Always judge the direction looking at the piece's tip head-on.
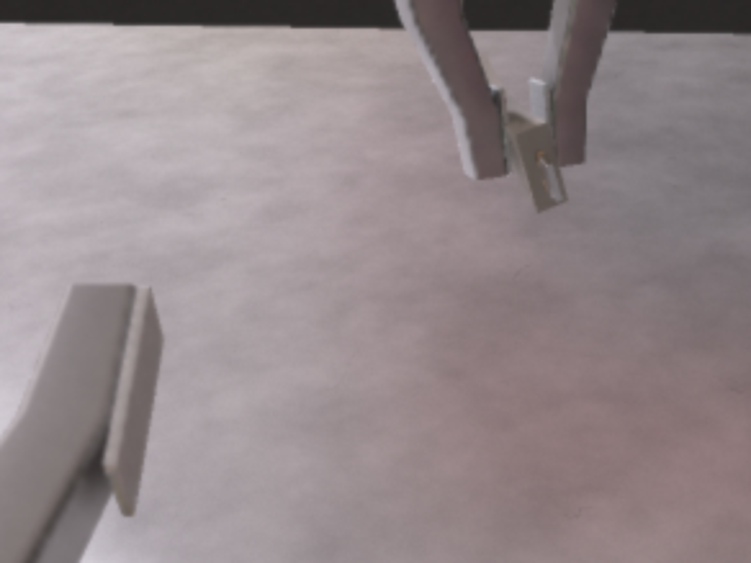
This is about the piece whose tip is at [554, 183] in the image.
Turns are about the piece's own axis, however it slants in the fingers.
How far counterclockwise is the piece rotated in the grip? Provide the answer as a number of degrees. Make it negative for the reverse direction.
15
